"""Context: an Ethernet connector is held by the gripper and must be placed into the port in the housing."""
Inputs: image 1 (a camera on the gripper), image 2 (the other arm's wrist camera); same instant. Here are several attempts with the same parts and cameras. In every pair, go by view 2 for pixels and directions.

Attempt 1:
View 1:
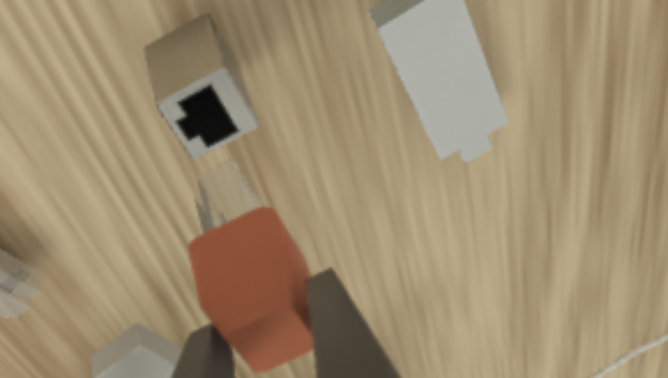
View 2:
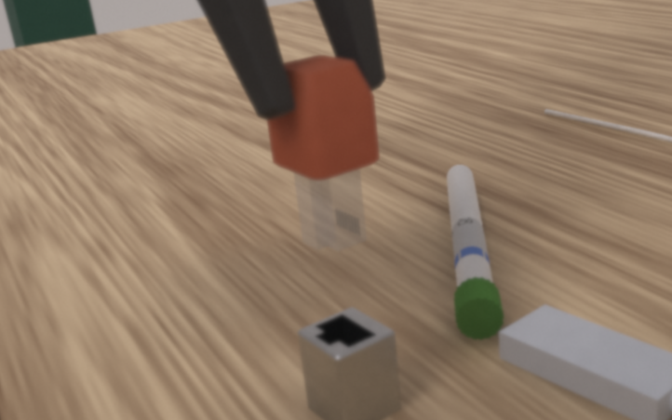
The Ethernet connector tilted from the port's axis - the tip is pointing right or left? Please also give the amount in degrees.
0°

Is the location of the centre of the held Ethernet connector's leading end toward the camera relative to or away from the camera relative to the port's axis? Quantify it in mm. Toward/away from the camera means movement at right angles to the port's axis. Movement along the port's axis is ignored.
0.0 mm

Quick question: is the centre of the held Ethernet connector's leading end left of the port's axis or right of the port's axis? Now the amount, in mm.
0.0 mm
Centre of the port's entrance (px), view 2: (345, 330)
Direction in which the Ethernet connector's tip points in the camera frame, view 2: [0.08, 0.91, 0.41]

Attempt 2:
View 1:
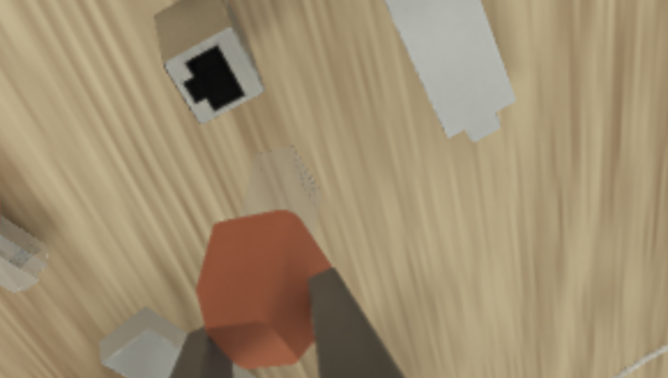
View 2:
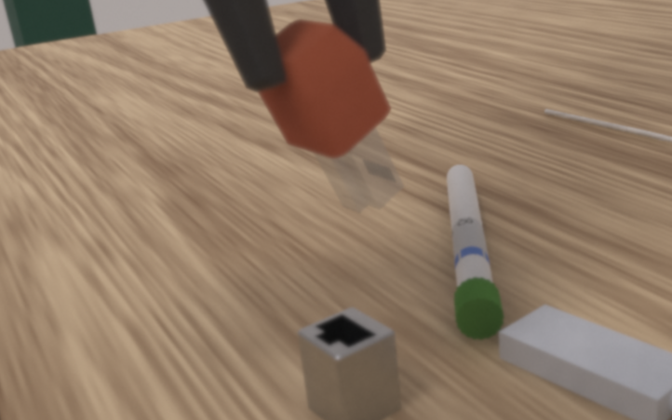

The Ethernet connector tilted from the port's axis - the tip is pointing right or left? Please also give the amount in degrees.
19° right

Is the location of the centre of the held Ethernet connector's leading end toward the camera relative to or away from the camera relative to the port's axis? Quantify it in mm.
0.1 mm away

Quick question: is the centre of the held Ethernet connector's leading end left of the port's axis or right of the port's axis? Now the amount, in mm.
7.8 mm right
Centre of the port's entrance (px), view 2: (345, 330)
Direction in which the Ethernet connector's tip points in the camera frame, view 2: [0.37, 0.70, 0.61]

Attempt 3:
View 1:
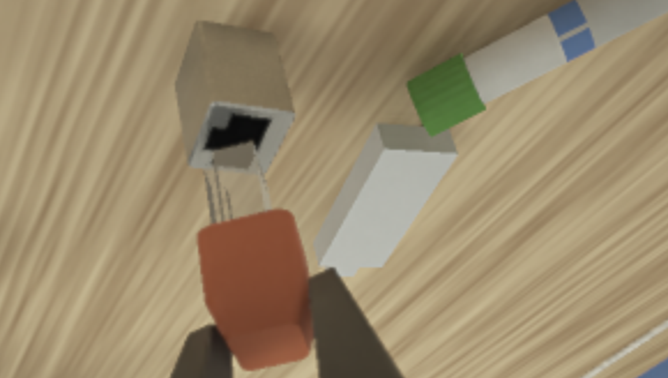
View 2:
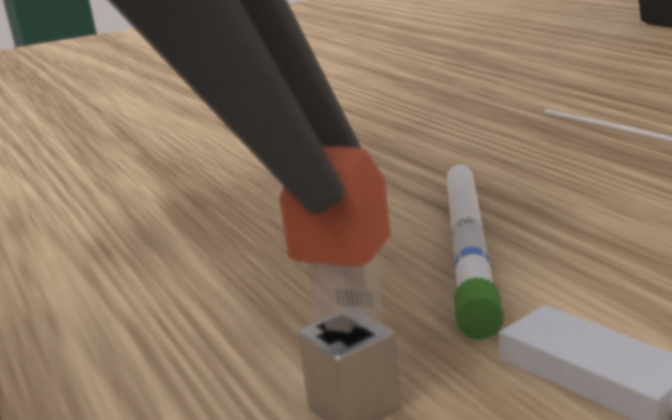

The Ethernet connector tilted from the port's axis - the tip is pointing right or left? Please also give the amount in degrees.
1° right

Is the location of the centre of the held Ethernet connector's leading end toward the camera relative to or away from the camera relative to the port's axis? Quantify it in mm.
1.6 mm toward

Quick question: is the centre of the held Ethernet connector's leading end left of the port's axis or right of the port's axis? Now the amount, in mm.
1.0 mm right
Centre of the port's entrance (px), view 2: (345, 330)
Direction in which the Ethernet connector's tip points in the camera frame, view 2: [0.09, 0.90, 0.43]

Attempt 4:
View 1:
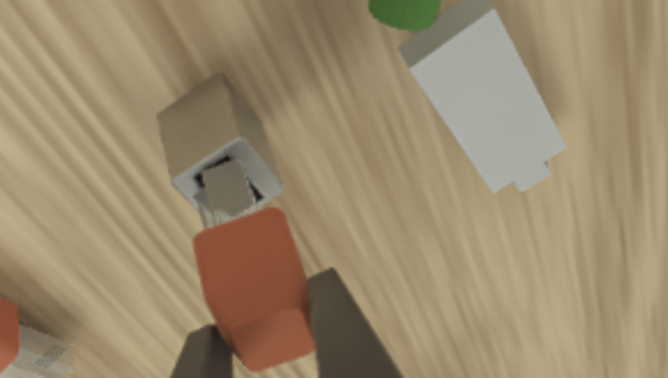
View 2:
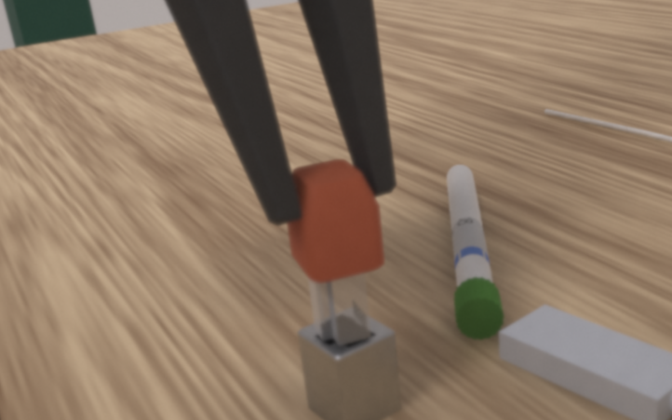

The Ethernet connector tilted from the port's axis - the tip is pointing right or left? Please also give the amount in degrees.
0°

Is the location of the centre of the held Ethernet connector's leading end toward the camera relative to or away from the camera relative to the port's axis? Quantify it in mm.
0.1 mm toward

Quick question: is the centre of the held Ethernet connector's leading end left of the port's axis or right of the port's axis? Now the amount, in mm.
0.0 mm
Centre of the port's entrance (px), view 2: (345, 330)
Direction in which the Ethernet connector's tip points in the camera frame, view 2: [0.08, 0.91, 0.41]
